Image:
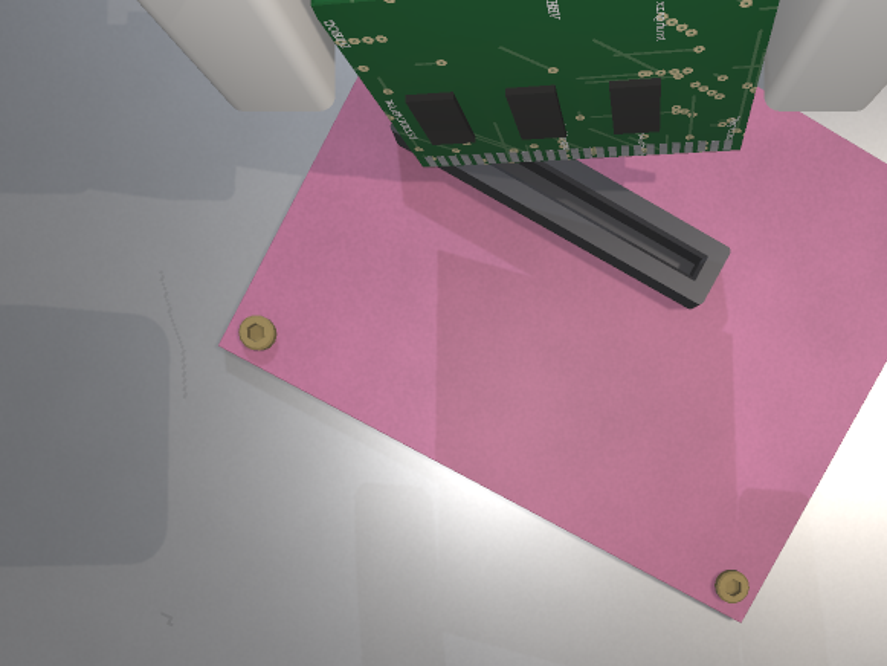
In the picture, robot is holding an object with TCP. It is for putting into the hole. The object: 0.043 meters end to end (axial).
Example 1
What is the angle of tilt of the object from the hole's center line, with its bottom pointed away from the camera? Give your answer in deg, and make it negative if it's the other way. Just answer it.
-3.4
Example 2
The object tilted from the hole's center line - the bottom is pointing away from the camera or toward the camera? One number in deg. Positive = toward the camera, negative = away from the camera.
3.4
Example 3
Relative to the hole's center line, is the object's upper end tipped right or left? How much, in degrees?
left, 12.0°
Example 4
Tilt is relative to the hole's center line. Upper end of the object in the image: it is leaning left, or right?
left
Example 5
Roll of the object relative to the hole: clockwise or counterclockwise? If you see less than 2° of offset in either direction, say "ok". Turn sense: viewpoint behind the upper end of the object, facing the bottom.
counterclockwise
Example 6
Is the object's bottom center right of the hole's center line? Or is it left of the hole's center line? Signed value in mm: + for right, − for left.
1
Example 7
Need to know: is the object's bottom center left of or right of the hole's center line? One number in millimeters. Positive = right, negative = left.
1
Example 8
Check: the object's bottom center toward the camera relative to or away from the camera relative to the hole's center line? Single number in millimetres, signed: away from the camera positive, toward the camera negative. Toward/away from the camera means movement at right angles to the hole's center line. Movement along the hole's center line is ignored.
4
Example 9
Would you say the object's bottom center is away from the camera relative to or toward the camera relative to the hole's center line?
away
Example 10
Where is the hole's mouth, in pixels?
(563,189)
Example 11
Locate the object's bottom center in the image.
(577,154)
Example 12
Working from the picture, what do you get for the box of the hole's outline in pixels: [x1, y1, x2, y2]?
[419, 100, 703, 276]
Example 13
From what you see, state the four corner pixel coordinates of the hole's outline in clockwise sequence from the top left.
(429,100), (703,257), (693,276), (419,119)
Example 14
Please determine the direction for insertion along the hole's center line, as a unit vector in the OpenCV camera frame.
[-0.05, -0.07, 1.00]
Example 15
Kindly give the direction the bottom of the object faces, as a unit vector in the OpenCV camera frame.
[0.14, 0.04, 0.99]
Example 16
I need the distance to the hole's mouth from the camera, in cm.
13.6 cm
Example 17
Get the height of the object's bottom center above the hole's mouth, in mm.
7 mm
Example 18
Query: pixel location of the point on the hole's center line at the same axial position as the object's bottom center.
(566,178)
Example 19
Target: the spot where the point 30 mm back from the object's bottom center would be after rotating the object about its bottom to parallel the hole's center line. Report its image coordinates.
(598,72)
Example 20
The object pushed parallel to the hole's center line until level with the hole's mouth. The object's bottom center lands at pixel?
(573,167)
